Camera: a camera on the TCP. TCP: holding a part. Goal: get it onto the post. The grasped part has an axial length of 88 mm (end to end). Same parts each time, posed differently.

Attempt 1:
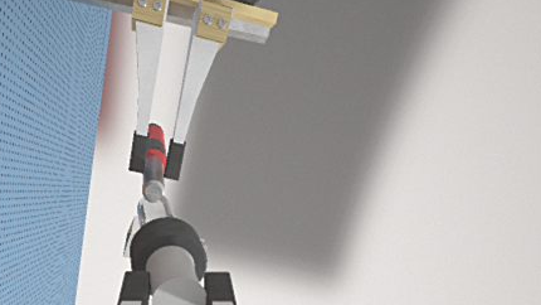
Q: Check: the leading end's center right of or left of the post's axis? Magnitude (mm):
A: 0 mm
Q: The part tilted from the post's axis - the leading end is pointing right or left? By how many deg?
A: Left, 5°
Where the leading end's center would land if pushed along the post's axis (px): [153, 192]

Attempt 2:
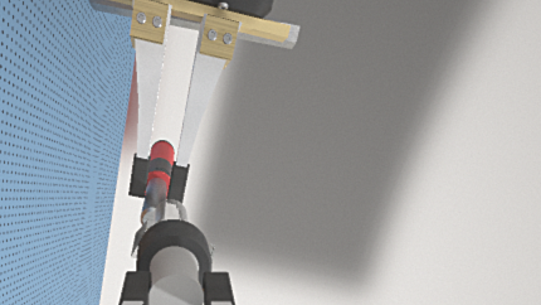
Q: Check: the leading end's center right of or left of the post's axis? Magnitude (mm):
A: Right, 9 mm
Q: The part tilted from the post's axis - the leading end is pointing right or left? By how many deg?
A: Left, 2°
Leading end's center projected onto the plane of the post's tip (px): [170, 214]

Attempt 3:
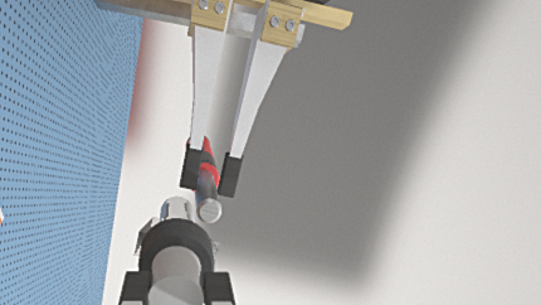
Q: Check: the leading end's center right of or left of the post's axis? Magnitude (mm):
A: Left, 17 mm
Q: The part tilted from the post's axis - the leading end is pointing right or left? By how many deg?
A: 0°
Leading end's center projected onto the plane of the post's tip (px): [177, 212]

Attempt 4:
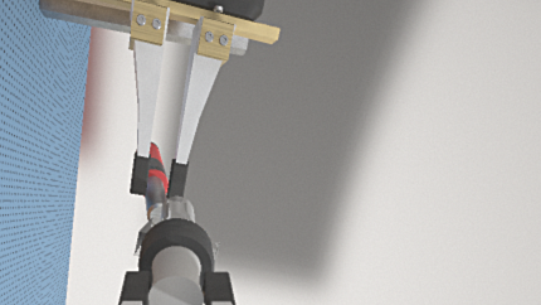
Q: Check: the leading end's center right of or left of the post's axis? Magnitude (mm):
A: Right, 10 mm
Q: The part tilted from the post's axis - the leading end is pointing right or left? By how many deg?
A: Right, 6°
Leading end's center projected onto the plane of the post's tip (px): [175, 206]

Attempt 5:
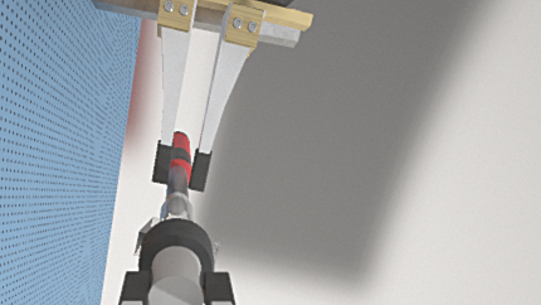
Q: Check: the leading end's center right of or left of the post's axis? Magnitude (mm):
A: 0 mm
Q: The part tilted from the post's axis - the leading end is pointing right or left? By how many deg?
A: 0°
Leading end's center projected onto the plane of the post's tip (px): [177, 205]
